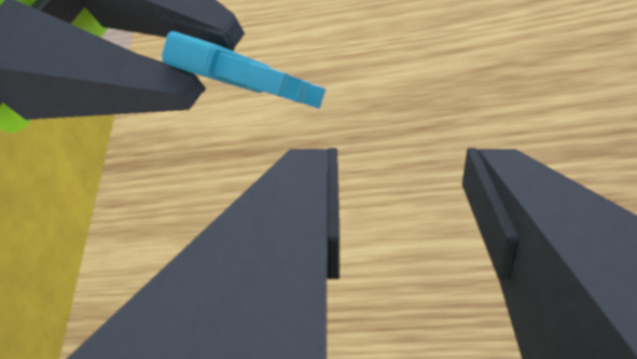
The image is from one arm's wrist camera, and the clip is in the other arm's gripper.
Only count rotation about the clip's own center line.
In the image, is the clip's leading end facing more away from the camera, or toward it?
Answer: toward
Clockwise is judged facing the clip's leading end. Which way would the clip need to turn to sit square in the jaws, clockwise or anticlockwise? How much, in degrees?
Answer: 28° clockwise
